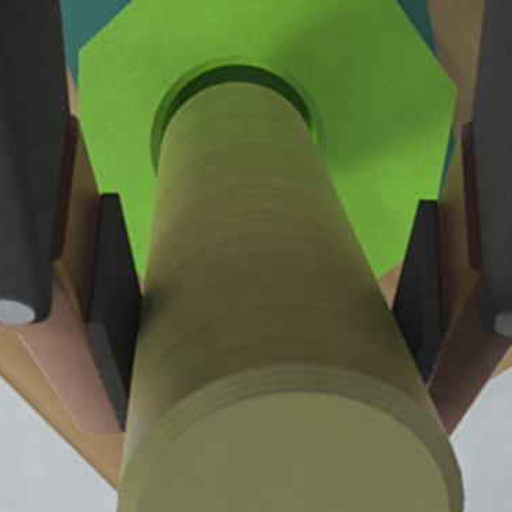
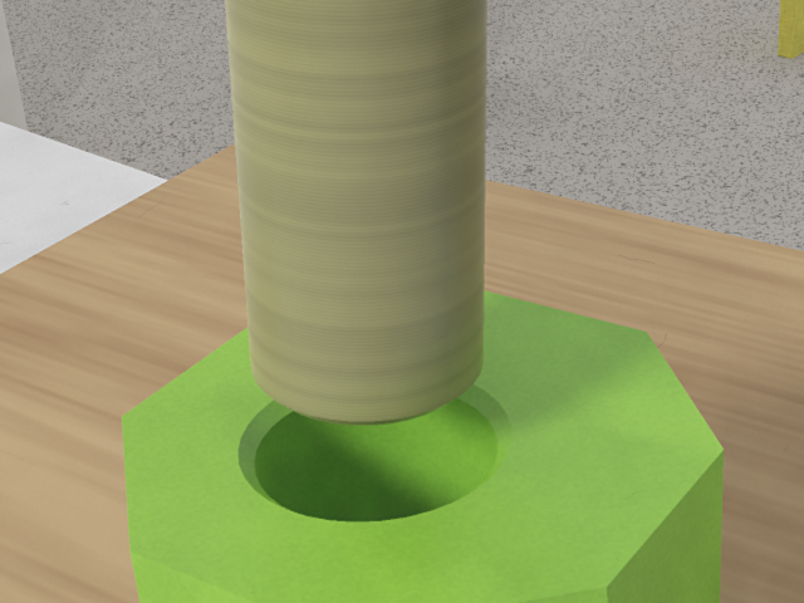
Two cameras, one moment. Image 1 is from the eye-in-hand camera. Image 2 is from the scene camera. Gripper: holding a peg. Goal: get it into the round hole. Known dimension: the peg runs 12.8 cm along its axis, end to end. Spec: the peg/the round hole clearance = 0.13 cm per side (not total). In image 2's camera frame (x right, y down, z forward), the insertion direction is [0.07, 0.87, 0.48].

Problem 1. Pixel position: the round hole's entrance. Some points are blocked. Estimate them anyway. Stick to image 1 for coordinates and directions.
(238, 148)

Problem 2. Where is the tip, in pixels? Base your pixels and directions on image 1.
(237, 160)

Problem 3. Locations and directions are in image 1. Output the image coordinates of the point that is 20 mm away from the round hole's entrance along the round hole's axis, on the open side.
(236, 172)

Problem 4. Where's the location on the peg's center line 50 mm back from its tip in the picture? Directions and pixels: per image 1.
(249, 240)

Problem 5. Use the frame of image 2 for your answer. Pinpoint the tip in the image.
(367, 369)

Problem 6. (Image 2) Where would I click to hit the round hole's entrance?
(374, 439)

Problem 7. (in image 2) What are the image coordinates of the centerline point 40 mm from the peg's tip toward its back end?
(359, 89)

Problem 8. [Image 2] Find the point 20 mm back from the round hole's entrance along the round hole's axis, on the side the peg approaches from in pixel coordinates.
(362, 312)

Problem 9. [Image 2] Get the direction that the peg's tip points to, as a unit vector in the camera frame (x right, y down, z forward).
[0.02, 0.88, 0.48]

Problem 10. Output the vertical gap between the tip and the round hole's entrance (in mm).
11.1 mm

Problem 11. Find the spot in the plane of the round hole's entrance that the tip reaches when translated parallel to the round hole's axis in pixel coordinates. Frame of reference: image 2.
(374, 438)

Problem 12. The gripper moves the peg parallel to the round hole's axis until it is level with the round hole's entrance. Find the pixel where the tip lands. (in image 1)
(238, 147)

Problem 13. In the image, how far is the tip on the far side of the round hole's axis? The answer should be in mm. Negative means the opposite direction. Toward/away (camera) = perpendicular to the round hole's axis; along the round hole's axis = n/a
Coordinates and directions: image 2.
0.2

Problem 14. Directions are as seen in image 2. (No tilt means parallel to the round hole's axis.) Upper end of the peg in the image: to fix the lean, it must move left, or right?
left

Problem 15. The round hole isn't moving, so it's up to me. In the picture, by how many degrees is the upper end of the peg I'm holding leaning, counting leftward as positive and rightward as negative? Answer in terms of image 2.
-3°

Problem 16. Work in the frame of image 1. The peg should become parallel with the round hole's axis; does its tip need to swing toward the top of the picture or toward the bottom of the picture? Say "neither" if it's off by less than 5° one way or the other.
neither
